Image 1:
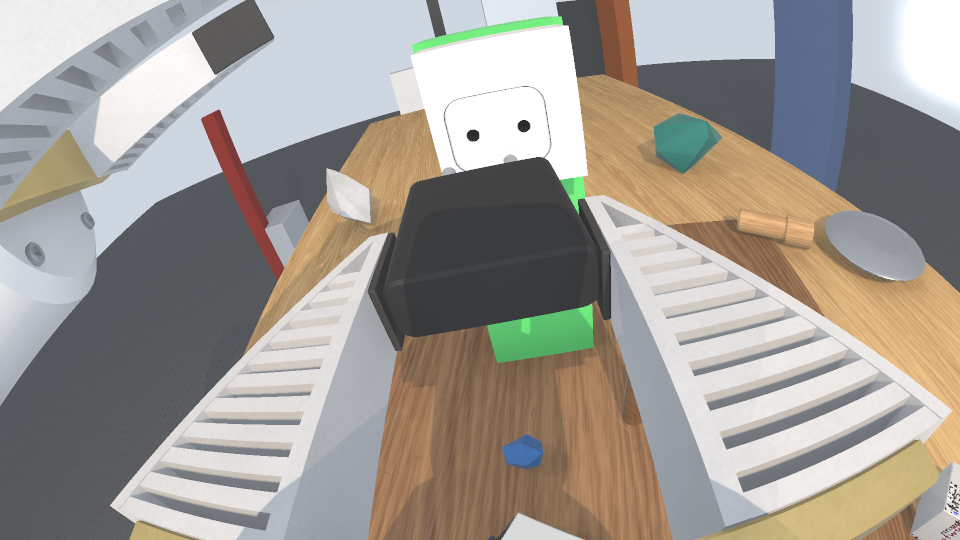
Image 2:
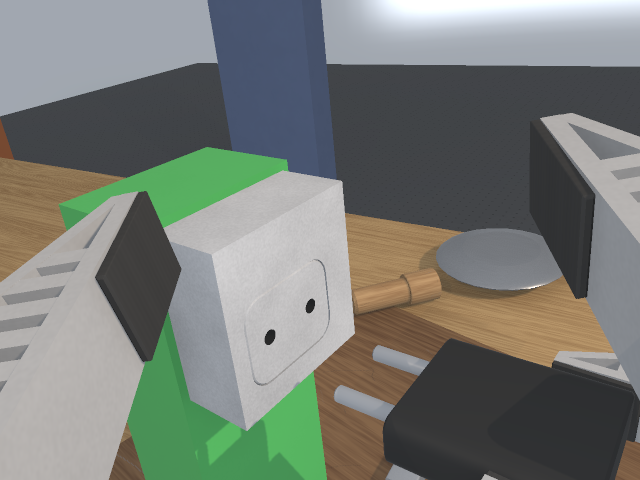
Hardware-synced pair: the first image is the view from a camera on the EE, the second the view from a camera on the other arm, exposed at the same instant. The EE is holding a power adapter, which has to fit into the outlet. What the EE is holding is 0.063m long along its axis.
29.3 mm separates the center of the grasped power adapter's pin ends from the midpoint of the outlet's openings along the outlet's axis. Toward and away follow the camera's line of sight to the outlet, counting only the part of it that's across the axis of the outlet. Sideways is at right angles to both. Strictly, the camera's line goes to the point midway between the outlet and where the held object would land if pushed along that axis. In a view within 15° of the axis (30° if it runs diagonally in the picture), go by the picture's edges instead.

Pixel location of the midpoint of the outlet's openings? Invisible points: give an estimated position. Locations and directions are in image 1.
[498, 130]
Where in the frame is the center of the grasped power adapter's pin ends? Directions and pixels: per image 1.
[479, 166]
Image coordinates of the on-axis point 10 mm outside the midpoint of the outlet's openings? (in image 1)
[499, 138]
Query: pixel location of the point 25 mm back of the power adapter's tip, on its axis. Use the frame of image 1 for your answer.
[483, 201]
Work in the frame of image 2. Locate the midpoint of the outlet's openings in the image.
[291, 321]
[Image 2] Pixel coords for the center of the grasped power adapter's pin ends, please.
[357, 371]
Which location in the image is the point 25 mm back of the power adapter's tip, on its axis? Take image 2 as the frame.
[444, 403]
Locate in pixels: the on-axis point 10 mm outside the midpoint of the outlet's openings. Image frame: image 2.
[316, 330]
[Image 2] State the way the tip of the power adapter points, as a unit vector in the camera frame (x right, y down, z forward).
[-0.82, -0.18, 0.55]
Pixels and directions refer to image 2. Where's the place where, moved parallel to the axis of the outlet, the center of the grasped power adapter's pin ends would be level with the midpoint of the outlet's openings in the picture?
[275, 338]
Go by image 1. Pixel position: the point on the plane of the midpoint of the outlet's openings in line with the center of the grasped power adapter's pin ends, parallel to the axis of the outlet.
[479, 139]
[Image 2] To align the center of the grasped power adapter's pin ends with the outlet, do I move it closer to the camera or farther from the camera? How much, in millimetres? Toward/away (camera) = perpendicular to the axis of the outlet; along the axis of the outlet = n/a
4.1 mm farther
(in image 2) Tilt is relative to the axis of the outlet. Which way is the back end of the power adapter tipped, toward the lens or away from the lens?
Away from the lens
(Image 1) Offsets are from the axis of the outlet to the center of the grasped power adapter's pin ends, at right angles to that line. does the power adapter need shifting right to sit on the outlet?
yes
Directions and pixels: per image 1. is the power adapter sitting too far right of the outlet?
no
